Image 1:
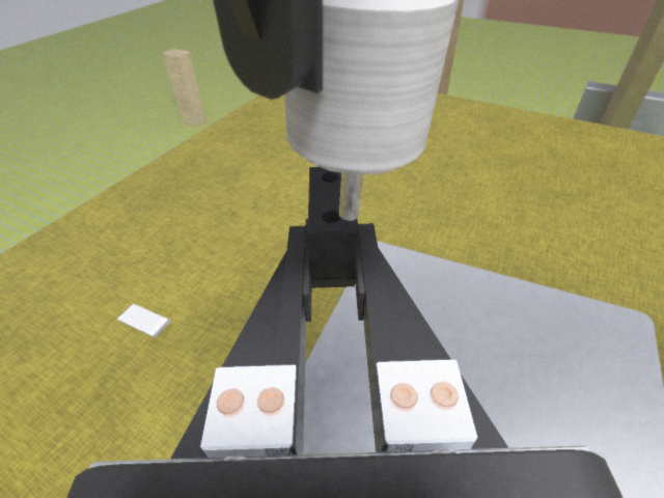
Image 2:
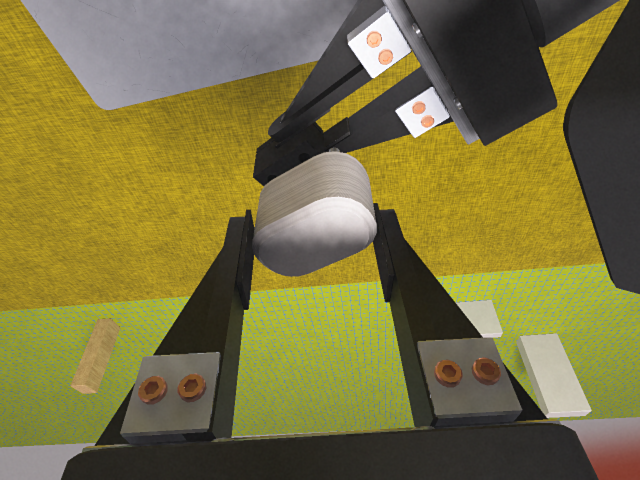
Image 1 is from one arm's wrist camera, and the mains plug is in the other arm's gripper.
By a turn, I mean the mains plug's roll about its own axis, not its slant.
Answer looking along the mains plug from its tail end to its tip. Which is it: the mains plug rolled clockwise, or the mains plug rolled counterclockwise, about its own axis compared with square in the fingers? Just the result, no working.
counterclockwise
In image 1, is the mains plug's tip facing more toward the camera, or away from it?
away
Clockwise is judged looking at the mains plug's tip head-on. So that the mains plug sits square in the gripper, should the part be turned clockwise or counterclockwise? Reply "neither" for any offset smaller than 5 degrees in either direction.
counterclockwise
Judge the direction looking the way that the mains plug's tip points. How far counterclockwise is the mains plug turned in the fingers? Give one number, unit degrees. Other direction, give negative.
31
